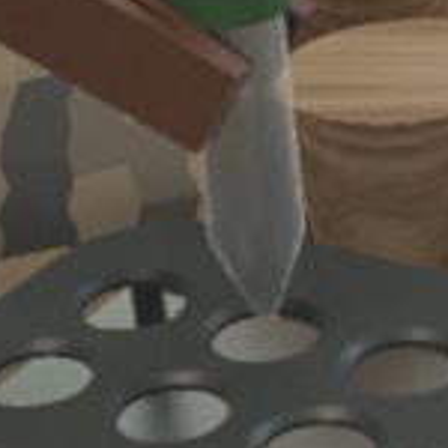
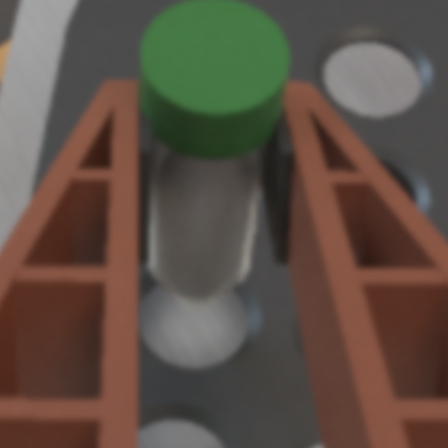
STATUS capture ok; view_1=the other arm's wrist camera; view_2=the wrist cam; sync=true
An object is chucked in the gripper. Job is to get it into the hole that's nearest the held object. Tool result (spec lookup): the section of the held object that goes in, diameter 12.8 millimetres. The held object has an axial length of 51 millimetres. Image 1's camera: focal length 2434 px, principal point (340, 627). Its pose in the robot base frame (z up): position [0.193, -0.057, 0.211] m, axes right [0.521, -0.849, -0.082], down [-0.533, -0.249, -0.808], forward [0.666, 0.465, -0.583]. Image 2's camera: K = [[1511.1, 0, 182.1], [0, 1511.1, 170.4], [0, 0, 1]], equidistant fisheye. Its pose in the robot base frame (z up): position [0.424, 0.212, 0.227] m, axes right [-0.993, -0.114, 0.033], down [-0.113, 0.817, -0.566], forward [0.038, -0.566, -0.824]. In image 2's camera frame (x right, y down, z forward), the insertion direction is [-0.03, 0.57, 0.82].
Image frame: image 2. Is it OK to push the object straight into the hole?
Yes. It's lined up and straight, so push it straight in.
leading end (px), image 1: (265, 311)
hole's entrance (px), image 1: (264, 328)
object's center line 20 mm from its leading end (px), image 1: (250, 174)
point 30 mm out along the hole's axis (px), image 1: (240, 122)
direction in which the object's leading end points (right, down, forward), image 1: [0.08, 0.81, 0.58]
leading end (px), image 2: (194, 300)
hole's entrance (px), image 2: (193, 314)
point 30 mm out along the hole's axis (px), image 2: (203, 187)
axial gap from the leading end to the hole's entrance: 2.7 mm
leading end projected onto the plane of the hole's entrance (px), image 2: (193, 310)
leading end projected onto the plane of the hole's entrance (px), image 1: (267, 329)
